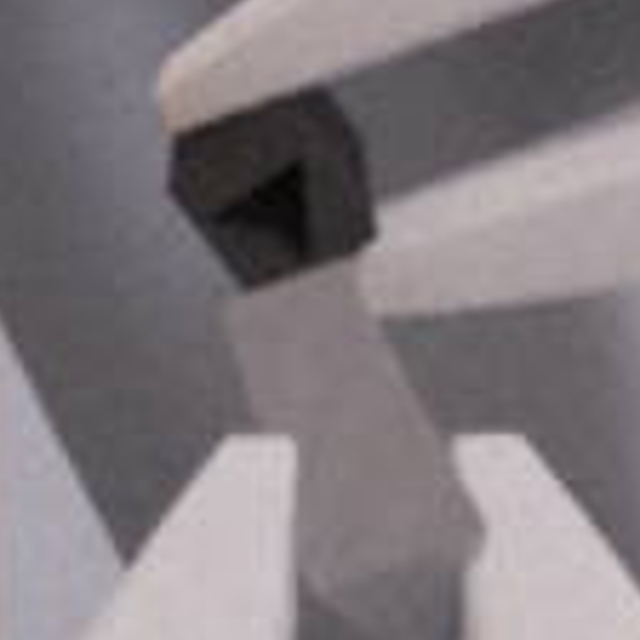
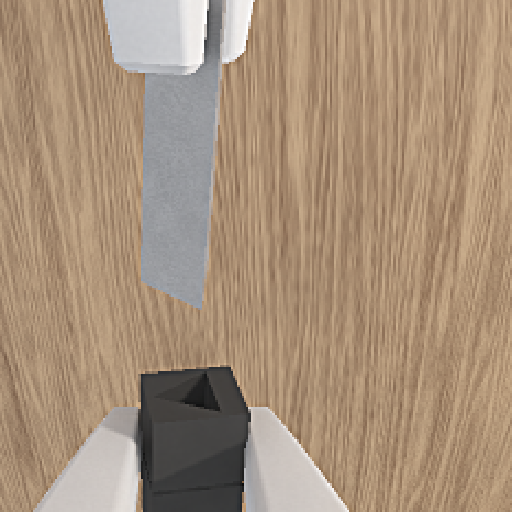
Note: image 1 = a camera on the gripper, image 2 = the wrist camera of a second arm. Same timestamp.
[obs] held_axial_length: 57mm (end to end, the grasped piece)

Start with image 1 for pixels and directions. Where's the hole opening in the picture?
[273, 214]
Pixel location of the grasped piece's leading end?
[293, 314]
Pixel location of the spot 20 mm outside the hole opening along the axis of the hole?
[276, 291]
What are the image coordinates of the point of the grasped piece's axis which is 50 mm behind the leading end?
[395, 554]
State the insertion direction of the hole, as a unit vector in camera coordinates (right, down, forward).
[-0.07, -0.25, 0.97]
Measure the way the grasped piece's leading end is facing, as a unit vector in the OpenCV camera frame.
[-0.18, -0.17, 0.97]
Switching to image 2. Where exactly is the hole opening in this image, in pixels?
[193, 393]
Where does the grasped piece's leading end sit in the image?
[183, 285]
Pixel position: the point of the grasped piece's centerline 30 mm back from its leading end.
[193, 108]
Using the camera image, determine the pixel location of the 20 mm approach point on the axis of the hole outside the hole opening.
[196, 291]
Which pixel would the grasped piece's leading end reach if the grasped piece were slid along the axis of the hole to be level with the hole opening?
[180, 394]
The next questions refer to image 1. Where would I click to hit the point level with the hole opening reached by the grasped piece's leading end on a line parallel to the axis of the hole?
[288, 230]
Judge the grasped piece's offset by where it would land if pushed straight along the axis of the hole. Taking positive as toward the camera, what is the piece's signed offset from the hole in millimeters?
-1.8 mm
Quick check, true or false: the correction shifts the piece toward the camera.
True
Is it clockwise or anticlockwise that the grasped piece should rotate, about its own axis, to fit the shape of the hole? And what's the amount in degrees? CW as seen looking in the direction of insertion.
anticlockwise, 17 degrees
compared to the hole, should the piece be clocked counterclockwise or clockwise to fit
counterclockwise
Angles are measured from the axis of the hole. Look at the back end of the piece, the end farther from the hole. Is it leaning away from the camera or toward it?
Toward it
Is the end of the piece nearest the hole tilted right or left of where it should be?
left
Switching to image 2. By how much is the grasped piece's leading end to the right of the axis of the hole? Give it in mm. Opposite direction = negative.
-2.2
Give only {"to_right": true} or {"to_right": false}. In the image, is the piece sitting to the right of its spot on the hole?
{"to_right": false}
